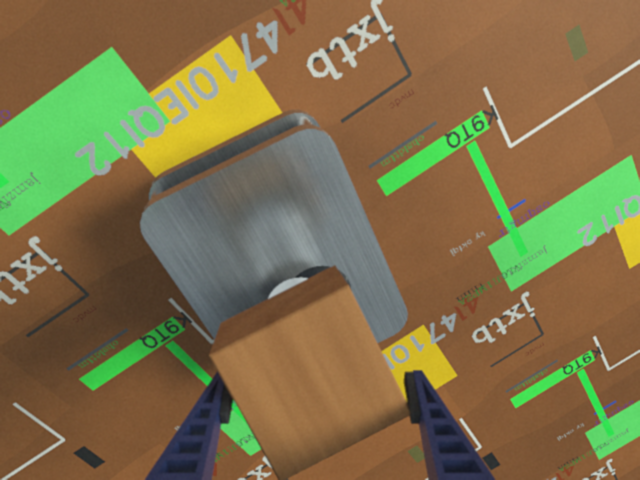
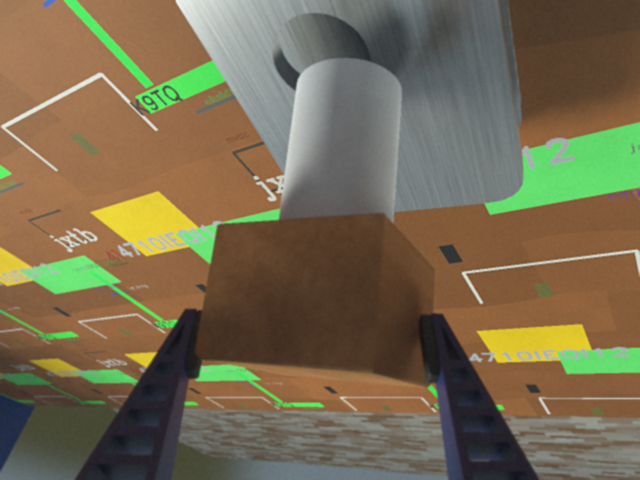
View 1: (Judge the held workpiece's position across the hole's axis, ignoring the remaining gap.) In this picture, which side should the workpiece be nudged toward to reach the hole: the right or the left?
It should be nudged toward the right.
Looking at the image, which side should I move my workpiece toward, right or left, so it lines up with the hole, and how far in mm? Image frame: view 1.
Right, 9.1 mm
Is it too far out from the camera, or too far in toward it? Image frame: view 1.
Too far in toward the camera, 2.6 mm.
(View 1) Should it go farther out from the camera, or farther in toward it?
Farther out from the camera, 2.6 mm.
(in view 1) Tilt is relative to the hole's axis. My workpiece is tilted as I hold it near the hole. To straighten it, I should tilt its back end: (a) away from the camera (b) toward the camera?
a
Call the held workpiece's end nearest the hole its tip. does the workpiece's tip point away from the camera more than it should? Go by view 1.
yes
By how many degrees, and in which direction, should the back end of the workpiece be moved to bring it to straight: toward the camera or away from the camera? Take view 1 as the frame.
19°, away from the camera
